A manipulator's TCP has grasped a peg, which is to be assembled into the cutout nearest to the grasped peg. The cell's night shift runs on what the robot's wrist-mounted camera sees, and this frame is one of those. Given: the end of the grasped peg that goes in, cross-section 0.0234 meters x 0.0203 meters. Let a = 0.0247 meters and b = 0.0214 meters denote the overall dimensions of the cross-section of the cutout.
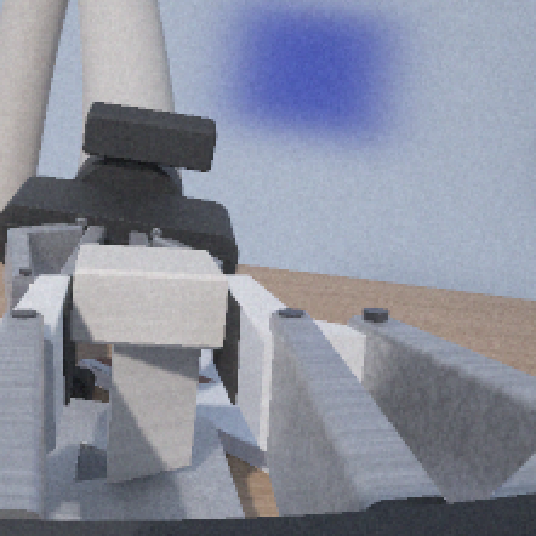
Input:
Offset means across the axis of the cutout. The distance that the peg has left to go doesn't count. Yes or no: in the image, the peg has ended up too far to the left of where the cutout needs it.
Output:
No
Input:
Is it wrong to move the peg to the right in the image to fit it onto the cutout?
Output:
Yes
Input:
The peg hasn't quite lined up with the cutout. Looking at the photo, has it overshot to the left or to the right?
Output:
It has overshot to the right.
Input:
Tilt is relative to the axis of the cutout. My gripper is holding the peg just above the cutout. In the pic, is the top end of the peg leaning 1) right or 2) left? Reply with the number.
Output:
2
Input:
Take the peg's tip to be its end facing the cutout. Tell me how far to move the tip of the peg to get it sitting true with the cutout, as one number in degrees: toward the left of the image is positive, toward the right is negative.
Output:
4.3°
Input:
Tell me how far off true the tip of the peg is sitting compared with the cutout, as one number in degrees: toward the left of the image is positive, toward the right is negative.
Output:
-4.3°
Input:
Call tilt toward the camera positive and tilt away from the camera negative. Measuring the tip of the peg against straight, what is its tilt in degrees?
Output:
-3.3°
